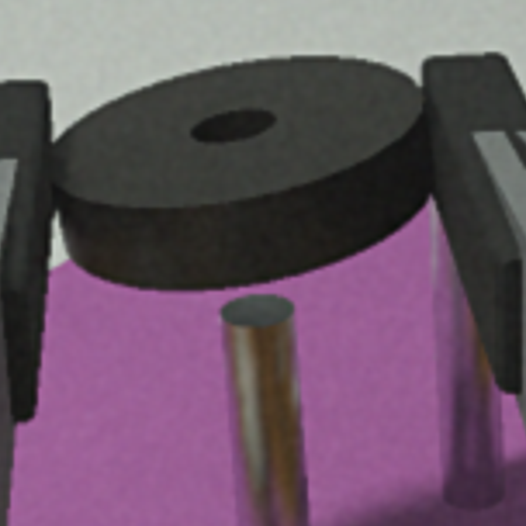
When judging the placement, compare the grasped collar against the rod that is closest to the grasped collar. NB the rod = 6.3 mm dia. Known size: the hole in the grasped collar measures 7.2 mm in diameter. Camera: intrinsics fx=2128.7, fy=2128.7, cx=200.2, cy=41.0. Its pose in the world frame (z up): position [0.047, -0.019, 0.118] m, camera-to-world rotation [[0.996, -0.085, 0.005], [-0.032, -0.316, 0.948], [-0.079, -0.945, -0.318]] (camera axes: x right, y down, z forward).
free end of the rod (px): x=257, y=310
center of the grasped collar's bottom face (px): x=249, y=206
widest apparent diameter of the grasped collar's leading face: 378 px
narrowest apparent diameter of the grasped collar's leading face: 147 px
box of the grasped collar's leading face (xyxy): [64, 131, 435, 293]
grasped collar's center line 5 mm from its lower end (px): x=238, y=151
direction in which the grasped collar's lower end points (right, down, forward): [0.19, 0.93, 0.31]
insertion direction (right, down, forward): [0.08, 0.94, 0.32]
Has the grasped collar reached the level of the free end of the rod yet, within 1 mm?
no
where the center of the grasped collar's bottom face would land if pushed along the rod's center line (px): x=256, y=296
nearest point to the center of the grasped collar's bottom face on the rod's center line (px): x=250, y=219
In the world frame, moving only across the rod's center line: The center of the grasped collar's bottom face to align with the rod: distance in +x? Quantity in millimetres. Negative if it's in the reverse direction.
-0.1
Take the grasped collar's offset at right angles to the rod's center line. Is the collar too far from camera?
Yes
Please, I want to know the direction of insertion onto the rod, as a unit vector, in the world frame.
[0.00, 0.00, -1.00]
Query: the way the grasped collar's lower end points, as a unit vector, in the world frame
[0.11, 0.00, -0.99]
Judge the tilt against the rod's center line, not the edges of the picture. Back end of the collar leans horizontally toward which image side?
Left
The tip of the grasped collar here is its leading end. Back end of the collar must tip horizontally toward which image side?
Right
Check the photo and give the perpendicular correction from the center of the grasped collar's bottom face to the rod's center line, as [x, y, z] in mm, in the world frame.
[-0.1, -2.6, 0.0]
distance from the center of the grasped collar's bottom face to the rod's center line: 2.6 mm
